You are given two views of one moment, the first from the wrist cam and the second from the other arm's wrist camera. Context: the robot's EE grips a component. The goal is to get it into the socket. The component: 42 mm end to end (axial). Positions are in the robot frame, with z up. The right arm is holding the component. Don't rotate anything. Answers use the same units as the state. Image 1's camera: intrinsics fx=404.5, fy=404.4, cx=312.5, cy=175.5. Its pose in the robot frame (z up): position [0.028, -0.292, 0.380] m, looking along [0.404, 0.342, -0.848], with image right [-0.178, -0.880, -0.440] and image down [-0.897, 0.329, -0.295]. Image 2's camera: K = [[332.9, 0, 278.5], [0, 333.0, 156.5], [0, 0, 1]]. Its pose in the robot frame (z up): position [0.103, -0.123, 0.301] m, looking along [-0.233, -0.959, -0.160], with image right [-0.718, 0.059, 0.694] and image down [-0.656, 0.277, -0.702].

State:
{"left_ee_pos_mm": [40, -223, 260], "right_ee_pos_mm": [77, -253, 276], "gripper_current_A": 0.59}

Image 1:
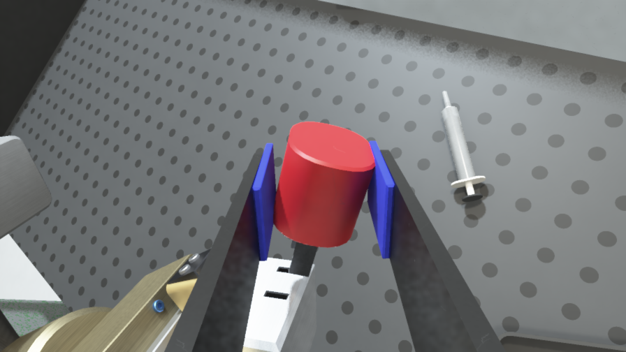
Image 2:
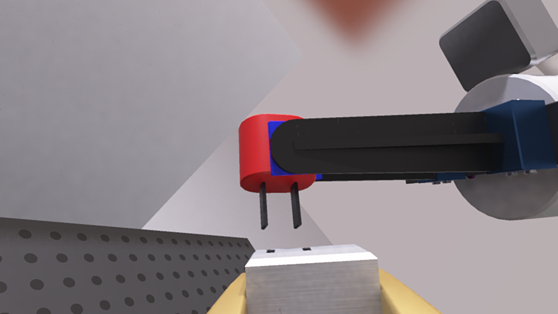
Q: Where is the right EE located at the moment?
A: [77, -253, 276]
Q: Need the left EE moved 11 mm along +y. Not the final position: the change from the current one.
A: [0, 11, 0]
